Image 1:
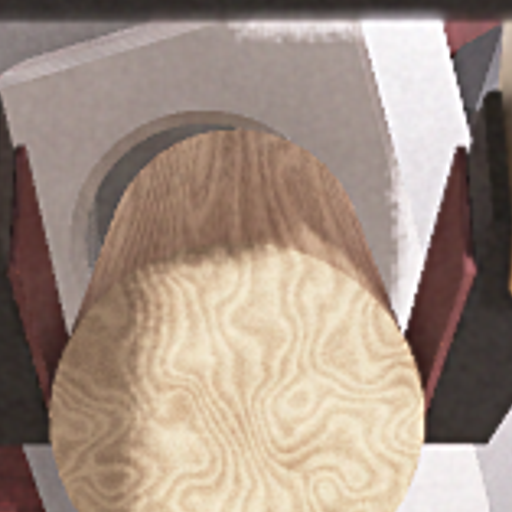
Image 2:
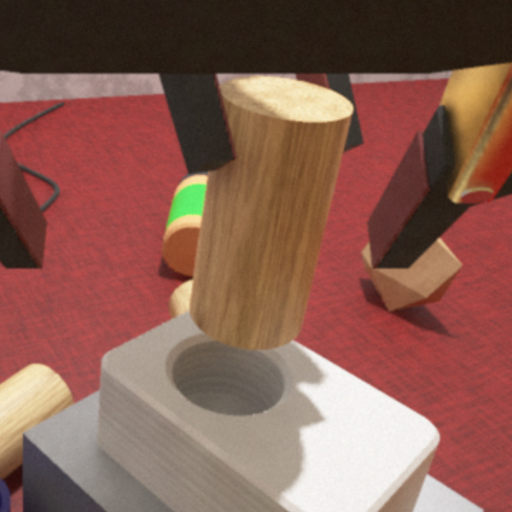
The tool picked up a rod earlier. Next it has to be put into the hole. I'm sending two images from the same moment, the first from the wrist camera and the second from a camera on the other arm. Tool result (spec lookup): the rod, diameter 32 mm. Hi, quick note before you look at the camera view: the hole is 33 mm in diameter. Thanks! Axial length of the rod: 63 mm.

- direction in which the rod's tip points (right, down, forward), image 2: [-0.12, 0.87, 0.48]
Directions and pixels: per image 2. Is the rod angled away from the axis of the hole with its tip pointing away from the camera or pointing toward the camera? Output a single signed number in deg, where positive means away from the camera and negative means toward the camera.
1.3
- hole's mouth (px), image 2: (229, 370)
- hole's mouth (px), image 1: (204, 245)
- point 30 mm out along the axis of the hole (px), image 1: (202, 296)
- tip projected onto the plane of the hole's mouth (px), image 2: (236, 362)
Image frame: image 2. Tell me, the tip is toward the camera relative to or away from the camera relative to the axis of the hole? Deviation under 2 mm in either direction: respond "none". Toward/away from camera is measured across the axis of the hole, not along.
away
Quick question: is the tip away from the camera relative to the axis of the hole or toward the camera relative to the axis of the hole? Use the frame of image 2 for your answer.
away
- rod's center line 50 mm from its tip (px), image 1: (236, 378)
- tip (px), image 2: (245, 313)
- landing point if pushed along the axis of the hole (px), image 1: (234, 230)
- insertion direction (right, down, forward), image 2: [-0.12, 0.88, 0.46]
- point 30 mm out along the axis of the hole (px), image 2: (244, 282)
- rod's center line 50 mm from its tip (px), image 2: (276, 148)
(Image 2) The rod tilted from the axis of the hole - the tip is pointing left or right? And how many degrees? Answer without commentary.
left, 0.4°
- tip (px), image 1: (235, 256)
